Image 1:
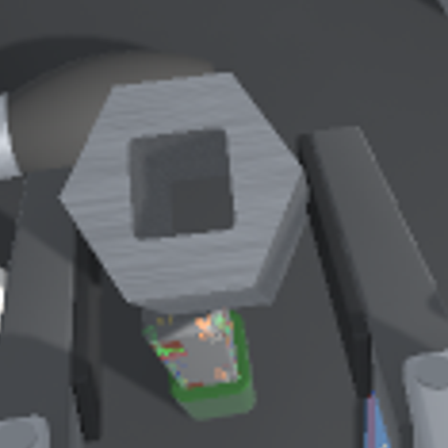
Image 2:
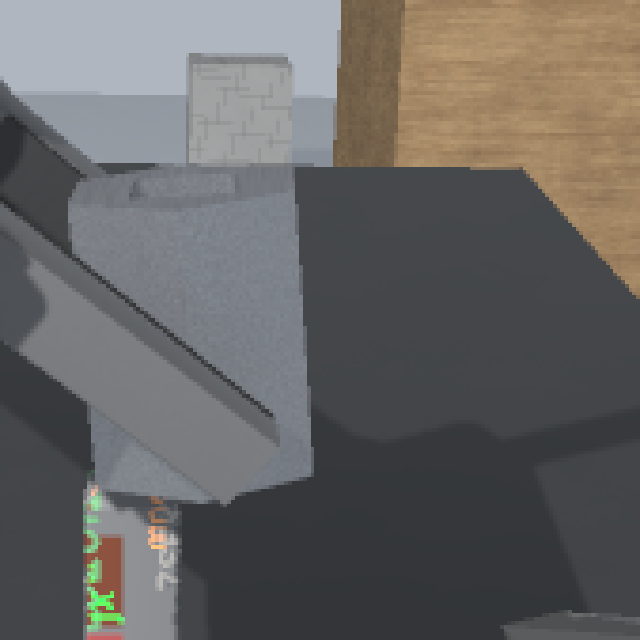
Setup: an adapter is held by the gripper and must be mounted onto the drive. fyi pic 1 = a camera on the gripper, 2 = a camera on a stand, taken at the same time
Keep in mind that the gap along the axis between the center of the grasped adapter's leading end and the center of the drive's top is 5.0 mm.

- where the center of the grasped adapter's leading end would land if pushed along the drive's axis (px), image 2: x=205, y=499
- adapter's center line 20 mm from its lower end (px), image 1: x=196, y=200
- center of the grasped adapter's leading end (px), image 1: x=213, y=218
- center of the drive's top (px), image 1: x=179, y=292
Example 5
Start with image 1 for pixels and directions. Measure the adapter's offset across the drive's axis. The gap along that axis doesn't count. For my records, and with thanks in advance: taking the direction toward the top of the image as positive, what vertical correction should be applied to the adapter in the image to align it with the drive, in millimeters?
-10.3 mm
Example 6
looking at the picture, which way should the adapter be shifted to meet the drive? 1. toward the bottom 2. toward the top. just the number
1
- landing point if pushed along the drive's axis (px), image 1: x=215, y=226
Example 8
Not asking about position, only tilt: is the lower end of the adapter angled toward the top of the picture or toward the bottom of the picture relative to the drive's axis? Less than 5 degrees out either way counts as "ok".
up
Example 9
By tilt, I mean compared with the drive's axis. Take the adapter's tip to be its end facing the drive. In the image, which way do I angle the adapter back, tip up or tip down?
Tip down
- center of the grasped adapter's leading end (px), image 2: x=206, y=464
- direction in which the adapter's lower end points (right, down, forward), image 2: [0.06, 0.93, 0.36]
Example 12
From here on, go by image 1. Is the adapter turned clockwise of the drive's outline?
Yes.
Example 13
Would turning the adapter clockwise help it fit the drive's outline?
No.
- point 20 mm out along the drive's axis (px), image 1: x=167, y=266
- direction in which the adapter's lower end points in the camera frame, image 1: [0.09, 0.36, 0.93]
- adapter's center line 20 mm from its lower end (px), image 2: x=194, y=313
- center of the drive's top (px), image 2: x=133, y=477
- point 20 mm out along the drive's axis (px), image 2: x=135, y=334
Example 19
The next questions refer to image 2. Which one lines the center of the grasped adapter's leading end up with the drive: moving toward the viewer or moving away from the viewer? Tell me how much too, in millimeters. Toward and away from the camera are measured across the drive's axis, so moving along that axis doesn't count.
6.9 mm away
